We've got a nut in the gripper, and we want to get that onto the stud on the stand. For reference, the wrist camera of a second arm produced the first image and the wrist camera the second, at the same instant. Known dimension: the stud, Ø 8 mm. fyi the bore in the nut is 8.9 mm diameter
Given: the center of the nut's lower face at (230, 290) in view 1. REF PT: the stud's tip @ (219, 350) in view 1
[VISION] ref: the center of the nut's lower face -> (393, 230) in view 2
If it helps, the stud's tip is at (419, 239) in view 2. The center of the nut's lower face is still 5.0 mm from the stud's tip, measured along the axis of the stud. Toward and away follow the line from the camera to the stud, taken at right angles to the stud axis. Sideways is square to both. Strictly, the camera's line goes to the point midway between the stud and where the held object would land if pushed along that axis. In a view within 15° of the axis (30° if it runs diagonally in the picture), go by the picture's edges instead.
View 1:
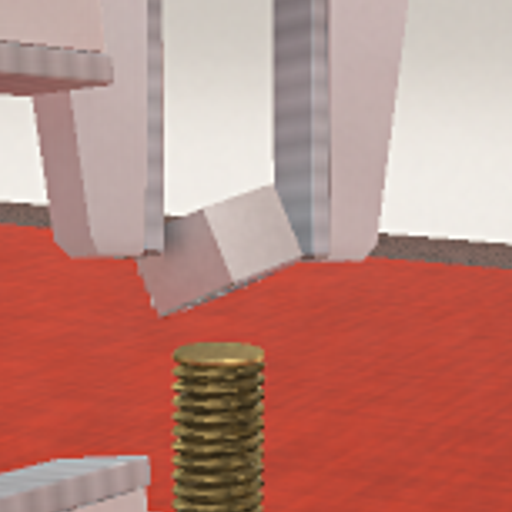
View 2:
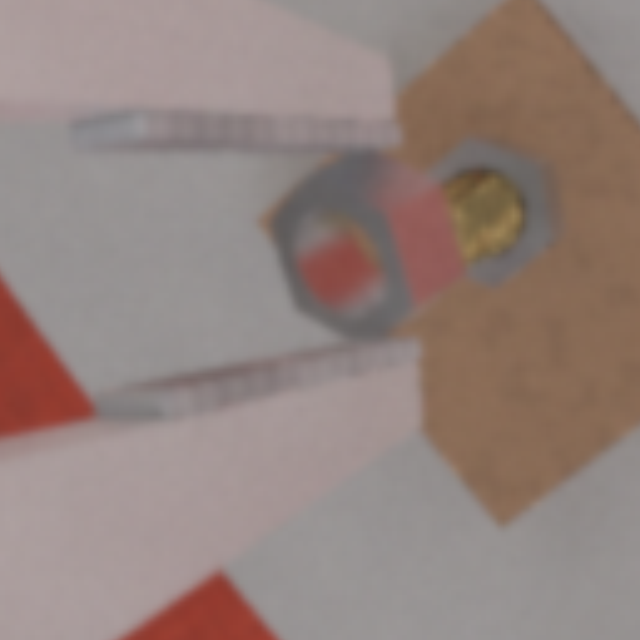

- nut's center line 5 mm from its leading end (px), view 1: (207, 236)
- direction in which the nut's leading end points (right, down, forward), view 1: [0.39, 0.92, -0.03]
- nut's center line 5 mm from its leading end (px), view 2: (353, 254)
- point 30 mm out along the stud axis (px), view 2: (275, 300)
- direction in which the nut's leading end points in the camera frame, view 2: [0.52, -0.36, 0.78]
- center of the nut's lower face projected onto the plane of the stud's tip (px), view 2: (413, 223)
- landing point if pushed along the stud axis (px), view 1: (229, 348)
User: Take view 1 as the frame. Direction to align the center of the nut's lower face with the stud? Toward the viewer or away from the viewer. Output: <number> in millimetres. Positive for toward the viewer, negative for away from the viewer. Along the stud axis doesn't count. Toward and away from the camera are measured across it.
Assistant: 1
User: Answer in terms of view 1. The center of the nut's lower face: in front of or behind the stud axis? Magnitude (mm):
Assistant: 1 mm behind
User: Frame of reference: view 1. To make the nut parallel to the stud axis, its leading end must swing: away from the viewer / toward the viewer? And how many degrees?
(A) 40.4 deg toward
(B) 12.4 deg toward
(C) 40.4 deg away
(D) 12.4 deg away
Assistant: D
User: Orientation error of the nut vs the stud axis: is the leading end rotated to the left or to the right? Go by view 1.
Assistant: right
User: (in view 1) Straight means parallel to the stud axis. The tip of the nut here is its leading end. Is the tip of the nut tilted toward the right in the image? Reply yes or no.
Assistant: yes
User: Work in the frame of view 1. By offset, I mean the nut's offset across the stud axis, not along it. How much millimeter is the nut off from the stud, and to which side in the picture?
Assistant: 1 mm to the right
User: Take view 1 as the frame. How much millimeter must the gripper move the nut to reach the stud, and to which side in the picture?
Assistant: 1 mm to the left
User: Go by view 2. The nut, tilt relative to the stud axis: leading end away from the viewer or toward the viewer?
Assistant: toward
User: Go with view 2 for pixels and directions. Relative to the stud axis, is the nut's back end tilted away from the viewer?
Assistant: yes
